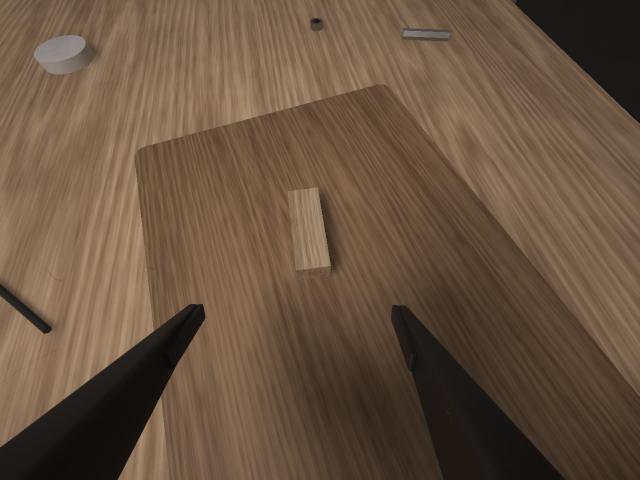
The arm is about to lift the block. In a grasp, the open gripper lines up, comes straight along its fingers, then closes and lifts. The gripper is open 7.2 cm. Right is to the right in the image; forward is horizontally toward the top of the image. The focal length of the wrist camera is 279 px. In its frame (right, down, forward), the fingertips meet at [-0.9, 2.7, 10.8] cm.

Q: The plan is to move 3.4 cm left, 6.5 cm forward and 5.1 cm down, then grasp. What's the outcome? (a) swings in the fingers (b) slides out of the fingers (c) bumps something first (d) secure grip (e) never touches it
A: c

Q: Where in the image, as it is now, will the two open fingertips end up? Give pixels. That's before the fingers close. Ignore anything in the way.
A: [202, 230] and [311, 230]

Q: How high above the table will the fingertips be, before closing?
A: 0.9 cm

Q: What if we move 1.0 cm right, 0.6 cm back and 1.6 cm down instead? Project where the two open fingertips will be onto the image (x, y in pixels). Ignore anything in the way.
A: [240, 334] and [409, 335]

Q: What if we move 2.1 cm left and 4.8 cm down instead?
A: [199, 331] and [332, 332]

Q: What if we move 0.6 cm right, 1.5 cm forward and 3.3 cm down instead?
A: [245, 297] and [385, 298]

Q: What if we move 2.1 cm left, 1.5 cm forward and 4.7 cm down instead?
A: [204, 304] and [333, 305]

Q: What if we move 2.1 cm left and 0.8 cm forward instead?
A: [156, 290] and [335, 291]

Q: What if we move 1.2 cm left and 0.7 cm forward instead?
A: [178, 293] and [359, 294]

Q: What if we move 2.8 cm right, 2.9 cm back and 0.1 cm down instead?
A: [272, 396] and [485, 398]
